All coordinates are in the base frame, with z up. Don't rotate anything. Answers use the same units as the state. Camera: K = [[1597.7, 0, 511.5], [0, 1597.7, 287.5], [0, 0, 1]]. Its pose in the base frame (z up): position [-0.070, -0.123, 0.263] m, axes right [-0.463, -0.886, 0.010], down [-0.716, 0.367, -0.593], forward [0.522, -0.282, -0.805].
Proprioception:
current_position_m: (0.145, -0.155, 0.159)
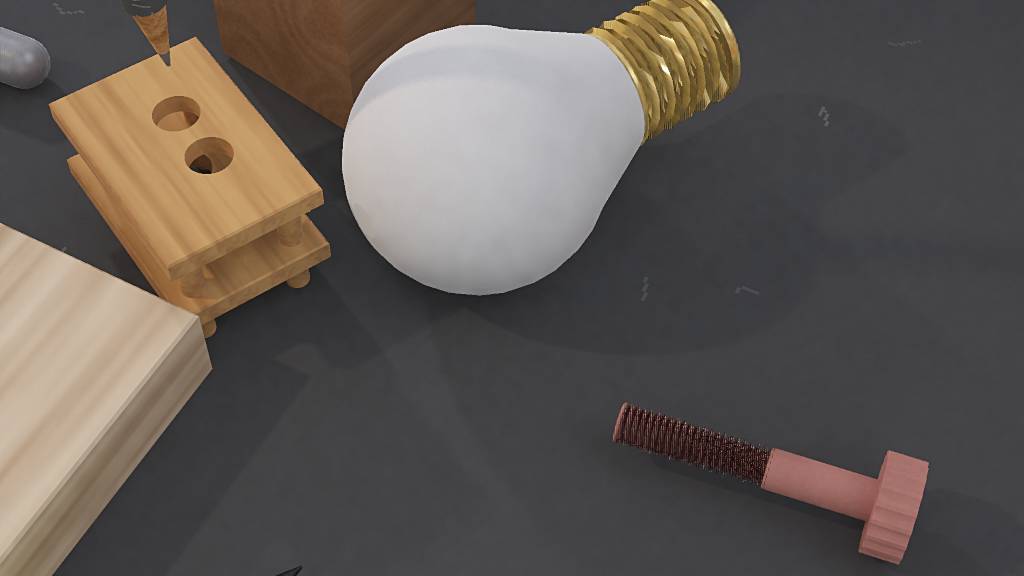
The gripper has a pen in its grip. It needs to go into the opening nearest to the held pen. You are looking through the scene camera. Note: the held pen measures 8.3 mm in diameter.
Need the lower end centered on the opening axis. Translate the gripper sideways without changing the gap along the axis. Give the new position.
(0.148, -0.155, 0.159)
